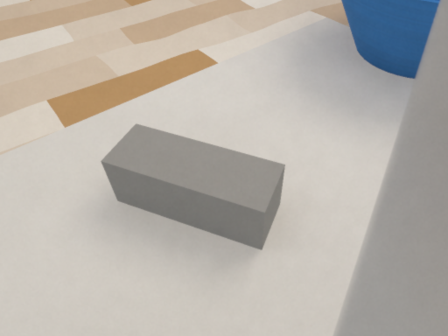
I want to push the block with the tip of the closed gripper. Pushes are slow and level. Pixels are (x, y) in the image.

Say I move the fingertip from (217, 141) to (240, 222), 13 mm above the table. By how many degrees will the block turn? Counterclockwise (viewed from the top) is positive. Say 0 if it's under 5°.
-35
